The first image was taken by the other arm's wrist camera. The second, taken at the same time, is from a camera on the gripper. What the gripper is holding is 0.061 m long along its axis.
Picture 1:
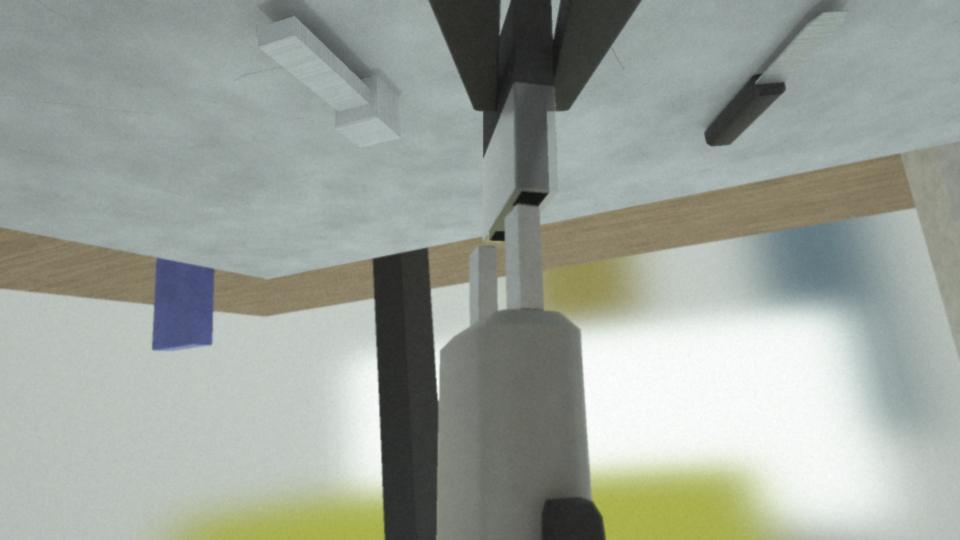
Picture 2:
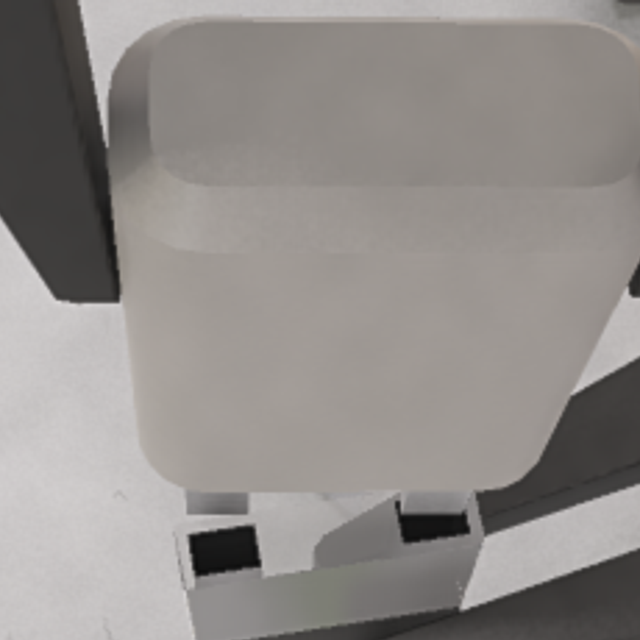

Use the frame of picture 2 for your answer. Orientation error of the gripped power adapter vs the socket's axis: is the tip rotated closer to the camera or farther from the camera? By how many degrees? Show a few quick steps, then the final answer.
Tip at [323, 497]
50 mm back along its center line: [377, 208]
If it were straight, that would be at [341, 211]
The difference has a component of 5.7 px farther from the camera
At about 12.71 px/mm, that's 5.7 / 12.71 = 0.4 mm
Its tail end leans asin(0.4 / 50) = 0° that way
Answer: 0 deg
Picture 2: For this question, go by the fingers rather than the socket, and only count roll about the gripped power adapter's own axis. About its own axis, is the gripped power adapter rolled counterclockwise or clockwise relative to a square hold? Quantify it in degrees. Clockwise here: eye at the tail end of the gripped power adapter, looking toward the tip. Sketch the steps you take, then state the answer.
Across its tip, its midline runs from [186, 499] to [460, 496]
Square in the fingers, that would run from [186, 496] to [460, 499]
So it's rolled about 1° counterclockwise
Answer: 1 deg counterclockwise
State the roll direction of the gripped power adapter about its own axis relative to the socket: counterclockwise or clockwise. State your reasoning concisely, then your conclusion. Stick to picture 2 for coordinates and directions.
Across its tip, its midline runs from [186, 499] to [460, 496]
Matched to the socket, that would run from [187, 516] to [458, 479]
So it's rolled about 8° clockwise
Answer: Clockwise
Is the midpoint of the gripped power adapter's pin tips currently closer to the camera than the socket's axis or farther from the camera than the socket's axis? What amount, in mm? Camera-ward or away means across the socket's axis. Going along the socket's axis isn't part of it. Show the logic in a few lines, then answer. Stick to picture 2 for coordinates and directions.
Picture 2: tip at [323, 497], socket at [328, 534]
Picture 1: tip at [500, 231], socket at [515, 219]
Let g be the gap along the axis, d the offset away from picture 2's camera, and s the offset to the right in picture 2
s ≈ -0.7 mm
In picture 2 it looks 3.6 mm out along the axis: 0.37 g + 0.93 d + 0.01 s = 3.6
In picture 1 it looks 2.2 mm out along the axis: 0.94 g - 0.15 d - 0.29 s = 2.2
Solving: g = 2.6 mm, d = 2.9 mm
Answer: 2.9 mm farther
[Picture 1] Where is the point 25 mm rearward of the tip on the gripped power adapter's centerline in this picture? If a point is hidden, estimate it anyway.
[502, 362]
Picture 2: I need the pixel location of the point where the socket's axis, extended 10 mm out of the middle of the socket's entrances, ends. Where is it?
[331, 495]
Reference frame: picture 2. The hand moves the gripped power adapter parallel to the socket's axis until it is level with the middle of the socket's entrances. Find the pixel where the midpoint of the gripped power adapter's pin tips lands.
[323, 507]
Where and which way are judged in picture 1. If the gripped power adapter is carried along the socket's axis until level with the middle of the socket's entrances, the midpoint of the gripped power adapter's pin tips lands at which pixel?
[500, 219]
